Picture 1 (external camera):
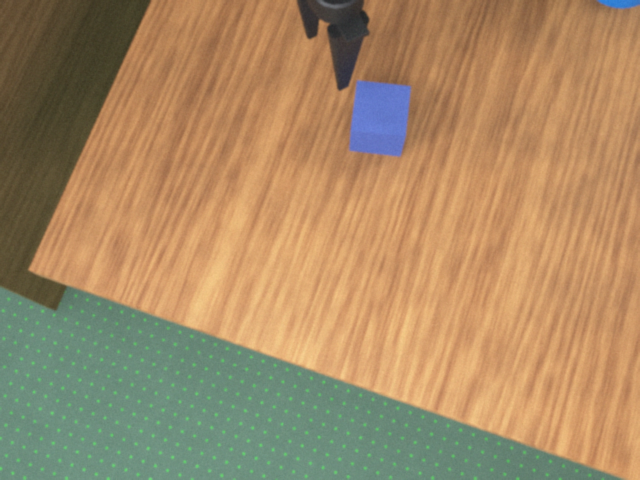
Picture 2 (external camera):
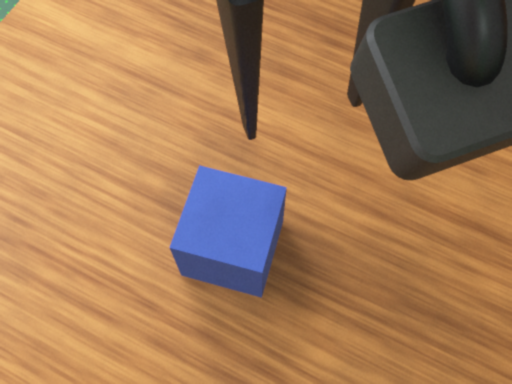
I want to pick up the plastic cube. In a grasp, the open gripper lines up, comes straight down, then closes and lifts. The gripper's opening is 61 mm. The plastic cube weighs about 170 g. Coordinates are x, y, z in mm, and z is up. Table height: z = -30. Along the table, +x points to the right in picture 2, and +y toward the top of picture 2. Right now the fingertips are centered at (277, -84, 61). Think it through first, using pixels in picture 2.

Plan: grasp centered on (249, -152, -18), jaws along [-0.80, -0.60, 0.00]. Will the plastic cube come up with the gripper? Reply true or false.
Open fingertips: (216, 294) and (290, 242)
Their height above the table: 12 mm
Way in: clear.
The fingers overlap it by 45 mm from their tips.
They meet a corner or a slope.
That's too steep for friction to hold.
Answer: false
